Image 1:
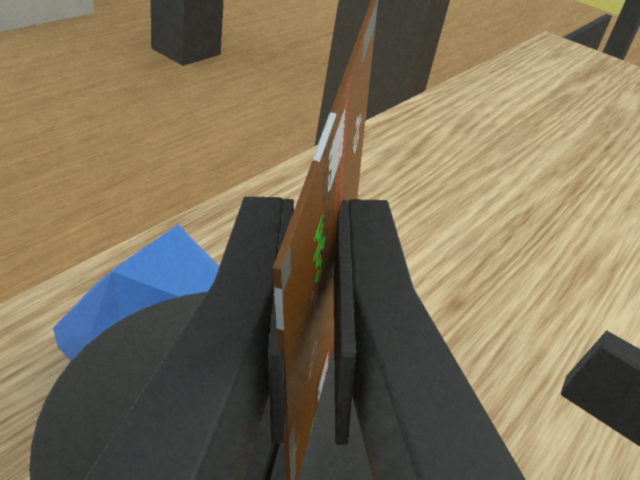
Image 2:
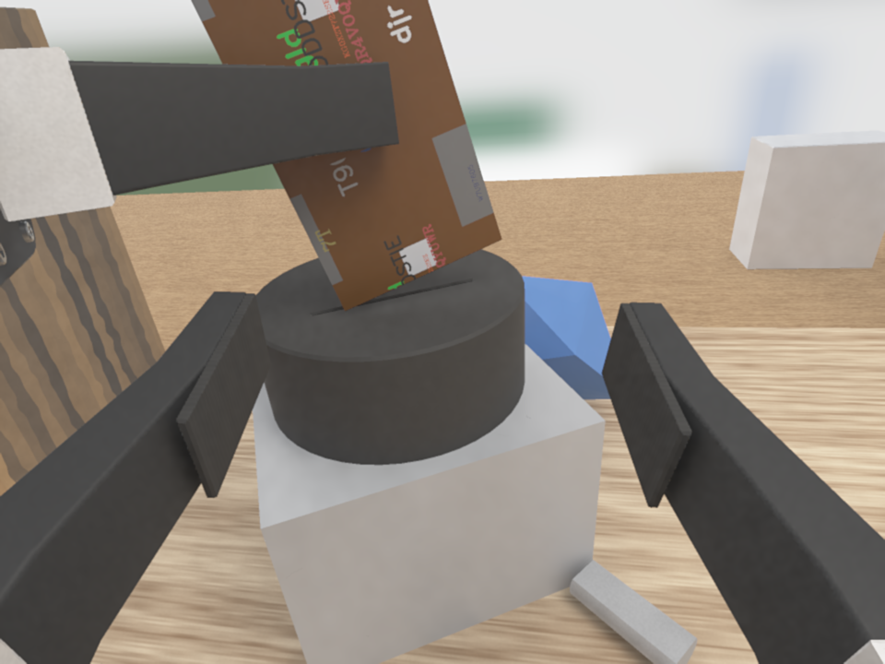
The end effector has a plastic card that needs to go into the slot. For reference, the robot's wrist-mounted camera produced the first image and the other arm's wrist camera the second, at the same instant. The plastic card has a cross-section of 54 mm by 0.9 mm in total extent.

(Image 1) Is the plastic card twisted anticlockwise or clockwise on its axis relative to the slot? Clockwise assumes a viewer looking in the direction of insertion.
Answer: clockwise

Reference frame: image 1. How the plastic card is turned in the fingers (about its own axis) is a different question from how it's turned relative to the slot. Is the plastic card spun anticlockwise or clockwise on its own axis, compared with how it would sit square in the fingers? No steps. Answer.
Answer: clockwise

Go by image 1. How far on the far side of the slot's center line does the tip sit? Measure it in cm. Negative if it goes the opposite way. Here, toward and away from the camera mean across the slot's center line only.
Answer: 0.84

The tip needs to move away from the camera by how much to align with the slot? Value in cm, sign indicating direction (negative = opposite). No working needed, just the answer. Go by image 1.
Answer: -0.84

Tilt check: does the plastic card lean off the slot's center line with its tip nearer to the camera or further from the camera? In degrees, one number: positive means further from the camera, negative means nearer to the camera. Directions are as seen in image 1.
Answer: 14

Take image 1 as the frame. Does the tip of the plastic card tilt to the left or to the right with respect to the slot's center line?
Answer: right

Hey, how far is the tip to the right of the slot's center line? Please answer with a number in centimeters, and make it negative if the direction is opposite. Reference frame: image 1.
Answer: 0.71
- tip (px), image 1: (320, 387)
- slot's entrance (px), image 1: (280, 431)
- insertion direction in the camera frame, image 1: [-0.15, 0.77, 0.62]
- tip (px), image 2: (424, 274)
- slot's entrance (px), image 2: (395, 296)
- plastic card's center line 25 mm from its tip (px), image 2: (394, 199)
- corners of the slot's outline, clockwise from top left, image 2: (315, 312), (469, 279), (470, 281), (315, 314)
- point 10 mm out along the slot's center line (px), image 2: (391, 267)
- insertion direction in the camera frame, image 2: [0.07, 0.87, 0.48]
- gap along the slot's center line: 0.83 cm
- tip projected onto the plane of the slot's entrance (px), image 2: (427, 298)
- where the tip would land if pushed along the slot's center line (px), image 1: (315, 409)

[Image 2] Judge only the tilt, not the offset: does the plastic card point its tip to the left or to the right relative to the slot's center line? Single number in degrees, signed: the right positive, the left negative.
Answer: 15

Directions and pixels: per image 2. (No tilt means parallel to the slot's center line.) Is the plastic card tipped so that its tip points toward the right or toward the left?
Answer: Its tip points toward the right.
